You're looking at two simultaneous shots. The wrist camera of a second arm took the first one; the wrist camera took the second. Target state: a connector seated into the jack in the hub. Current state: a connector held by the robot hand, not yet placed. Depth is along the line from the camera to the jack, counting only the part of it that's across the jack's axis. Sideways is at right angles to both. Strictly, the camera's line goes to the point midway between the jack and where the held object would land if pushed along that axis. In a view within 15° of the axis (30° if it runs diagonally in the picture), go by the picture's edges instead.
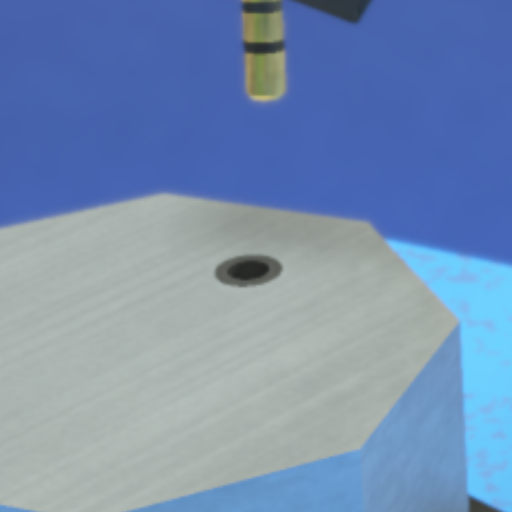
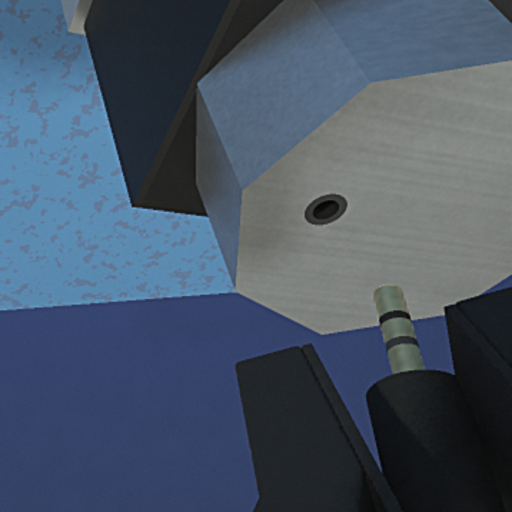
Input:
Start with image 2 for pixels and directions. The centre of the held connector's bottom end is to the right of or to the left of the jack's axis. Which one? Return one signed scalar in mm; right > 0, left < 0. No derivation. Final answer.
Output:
2

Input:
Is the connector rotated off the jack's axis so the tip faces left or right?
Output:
right

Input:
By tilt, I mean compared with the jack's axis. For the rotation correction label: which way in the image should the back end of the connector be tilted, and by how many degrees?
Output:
Right, 10.9°

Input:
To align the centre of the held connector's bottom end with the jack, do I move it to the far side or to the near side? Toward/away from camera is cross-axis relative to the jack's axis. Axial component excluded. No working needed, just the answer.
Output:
far side
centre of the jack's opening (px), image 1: (248, 270)
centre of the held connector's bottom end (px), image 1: (266, 97)
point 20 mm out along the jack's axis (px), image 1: (230, 67)
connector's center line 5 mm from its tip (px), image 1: (263, 41)
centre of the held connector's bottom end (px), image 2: (386, 289)
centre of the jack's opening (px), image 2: (325, 209)
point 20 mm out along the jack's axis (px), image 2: (384, 322)
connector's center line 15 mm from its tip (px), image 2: (417, 401)
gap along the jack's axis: 18 mm
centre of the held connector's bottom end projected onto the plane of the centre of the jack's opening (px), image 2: (333, 191)
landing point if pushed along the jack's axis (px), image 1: (281, 279)
